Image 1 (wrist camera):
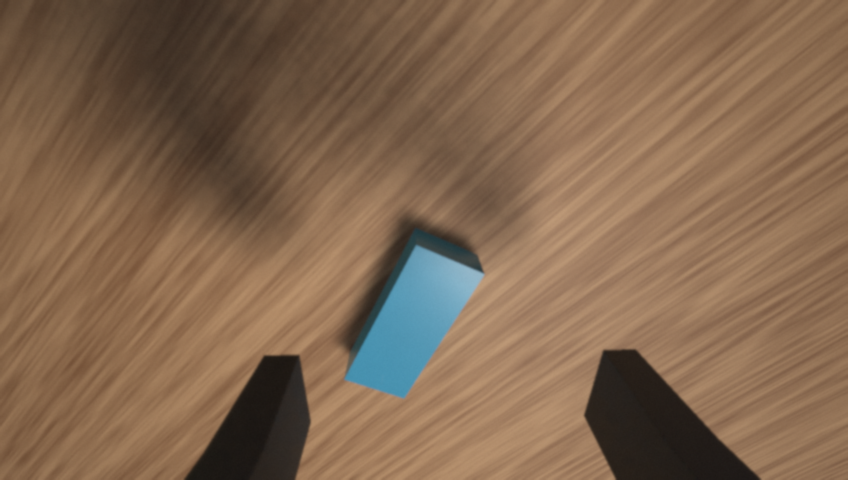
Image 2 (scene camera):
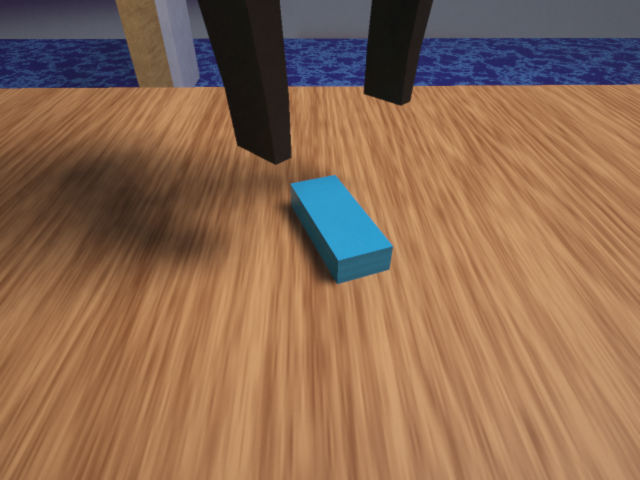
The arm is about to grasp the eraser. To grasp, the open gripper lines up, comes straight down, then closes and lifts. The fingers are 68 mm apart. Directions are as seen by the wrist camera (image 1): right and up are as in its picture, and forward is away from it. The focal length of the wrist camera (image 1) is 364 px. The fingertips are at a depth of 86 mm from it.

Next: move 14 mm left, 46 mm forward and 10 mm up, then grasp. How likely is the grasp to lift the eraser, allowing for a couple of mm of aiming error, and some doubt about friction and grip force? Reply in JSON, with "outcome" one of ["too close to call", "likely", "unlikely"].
{"outcome": "likely"}

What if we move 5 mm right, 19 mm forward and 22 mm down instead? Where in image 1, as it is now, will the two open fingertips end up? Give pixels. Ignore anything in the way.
(344, 438) and (578, 432)

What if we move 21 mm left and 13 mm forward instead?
(242, 370) and (494, 366)
